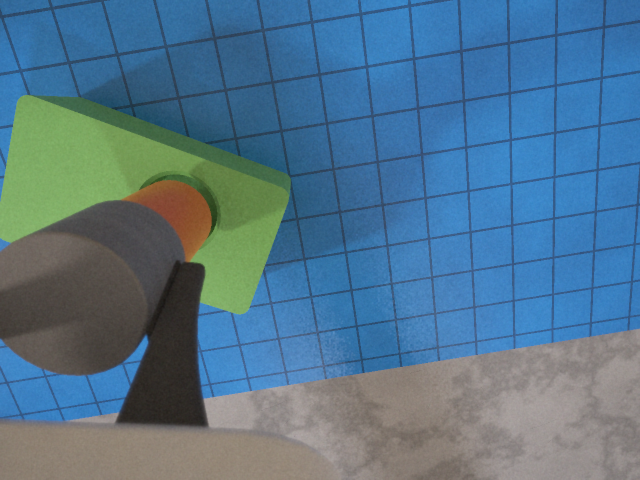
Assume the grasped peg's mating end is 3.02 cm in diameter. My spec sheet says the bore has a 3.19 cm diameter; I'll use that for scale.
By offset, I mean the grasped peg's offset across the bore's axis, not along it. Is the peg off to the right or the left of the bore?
It's off to the right.

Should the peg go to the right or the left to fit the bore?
It should go to the left.

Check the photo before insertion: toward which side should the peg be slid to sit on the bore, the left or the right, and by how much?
The left, 0.7 mm
